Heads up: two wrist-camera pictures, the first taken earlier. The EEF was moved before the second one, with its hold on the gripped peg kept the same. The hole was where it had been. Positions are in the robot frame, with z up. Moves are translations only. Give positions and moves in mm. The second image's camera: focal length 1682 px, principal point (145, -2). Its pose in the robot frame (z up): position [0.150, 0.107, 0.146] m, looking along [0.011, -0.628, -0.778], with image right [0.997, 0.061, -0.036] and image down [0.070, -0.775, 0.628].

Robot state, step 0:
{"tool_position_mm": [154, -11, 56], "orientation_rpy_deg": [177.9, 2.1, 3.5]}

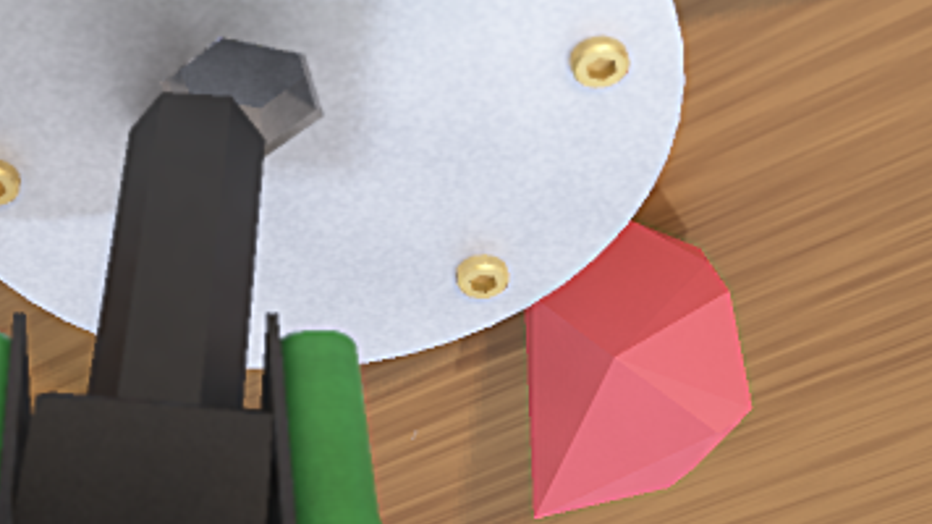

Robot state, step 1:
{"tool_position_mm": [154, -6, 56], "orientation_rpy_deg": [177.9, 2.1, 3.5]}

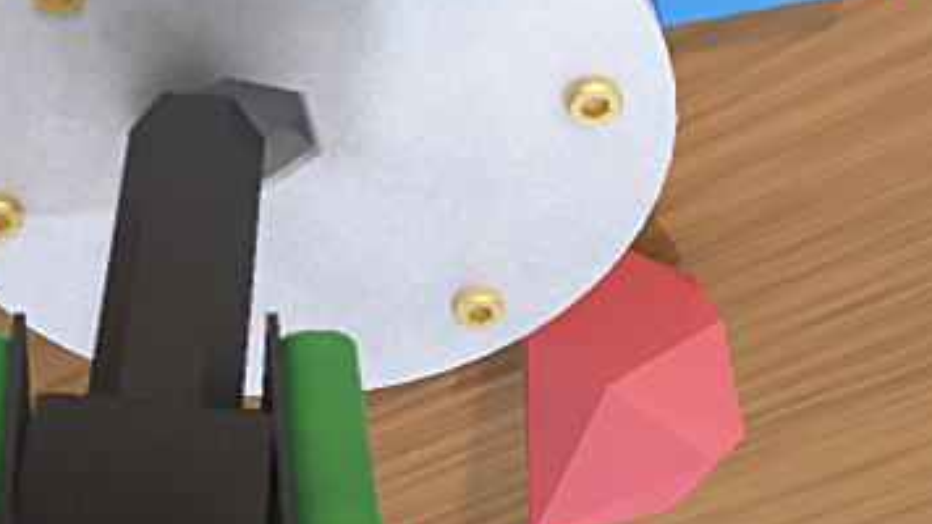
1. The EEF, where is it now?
[154, -6, 56]

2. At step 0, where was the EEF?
[154, -11, 56]
